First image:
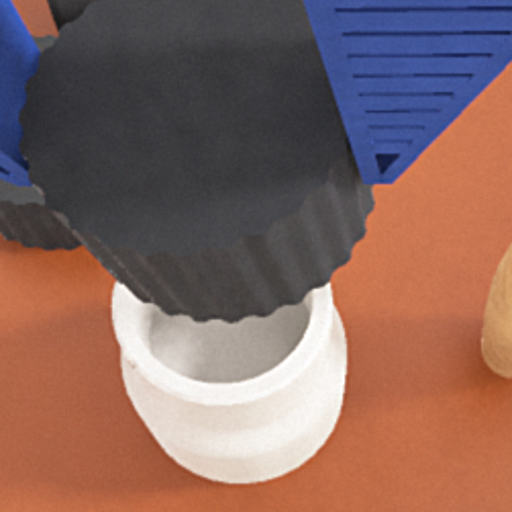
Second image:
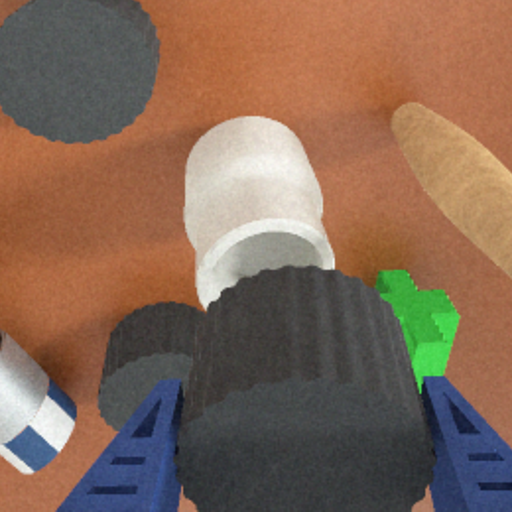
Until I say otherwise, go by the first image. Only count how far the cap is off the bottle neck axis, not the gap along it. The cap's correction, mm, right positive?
-5.3 mm

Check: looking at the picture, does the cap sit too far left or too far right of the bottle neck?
Too far right

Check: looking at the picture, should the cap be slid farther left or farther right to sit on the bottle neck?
Farther left

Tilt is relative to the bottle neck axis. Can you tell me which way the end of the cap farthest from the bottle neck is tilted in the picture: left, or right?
Left

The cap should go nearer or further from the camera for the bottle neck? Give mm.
Nearer, 6.8 mm.

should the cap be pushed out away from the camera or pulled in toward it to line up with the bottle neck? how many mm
pulled in toward the camera, 6.8 mm
